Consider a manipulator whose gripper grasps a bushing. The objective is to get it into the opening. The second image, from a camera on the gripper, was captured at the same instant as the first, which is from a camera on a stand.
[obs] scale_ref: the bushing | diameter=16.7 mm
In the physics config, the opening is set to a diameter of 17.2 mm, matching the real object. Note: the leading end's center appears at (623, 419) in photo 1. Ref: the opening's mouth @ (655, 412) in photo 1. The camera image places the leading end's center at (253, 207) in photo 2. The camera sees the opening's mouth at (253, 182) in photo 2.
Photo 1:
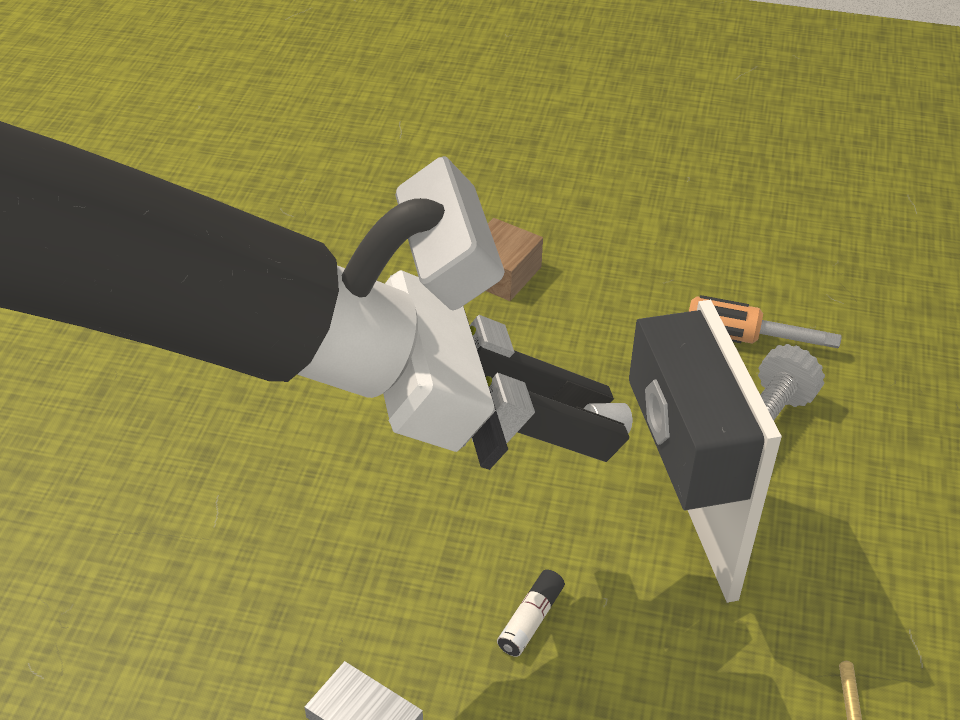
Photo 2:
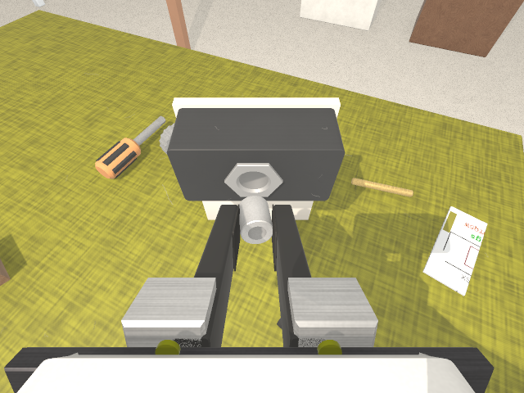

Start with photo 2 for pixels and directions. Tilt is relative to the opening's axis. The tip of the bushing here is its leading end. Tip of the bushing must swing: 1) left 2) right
2

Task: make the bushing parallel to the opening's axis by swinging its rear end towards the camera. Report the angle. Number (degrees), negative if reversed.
-17.3

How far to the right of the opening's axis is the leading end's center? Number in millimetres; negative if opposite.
0.2

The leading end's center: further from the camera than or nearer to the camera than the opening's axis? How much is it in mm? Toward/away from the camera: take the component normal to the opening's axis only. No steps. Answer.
1.0 mm further
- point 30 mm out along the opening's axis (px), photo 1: (598, 421)
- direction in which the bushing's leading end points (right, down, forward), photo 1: [0.90, -0.01, 0.44]
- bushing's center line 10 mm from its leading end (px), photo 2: (255, 219)
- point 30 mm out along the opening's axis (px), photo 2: (252, 228)
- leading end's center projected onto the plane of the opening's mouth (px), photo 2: (253, 183)
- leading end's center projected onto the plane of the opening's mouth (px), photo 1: (654, 414)

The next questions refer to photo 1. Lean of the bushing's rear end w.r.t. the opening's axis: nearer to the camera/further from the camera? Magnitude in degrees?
17.3° nearer

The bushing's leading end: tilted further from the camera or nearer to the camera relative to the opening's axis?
further

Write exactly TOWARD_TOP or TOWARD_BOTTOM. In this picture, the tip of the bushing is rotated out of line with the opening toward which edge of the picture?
TOWARD_BOTTOM

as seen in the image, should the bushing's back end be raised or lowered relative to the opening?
it should be lowered.
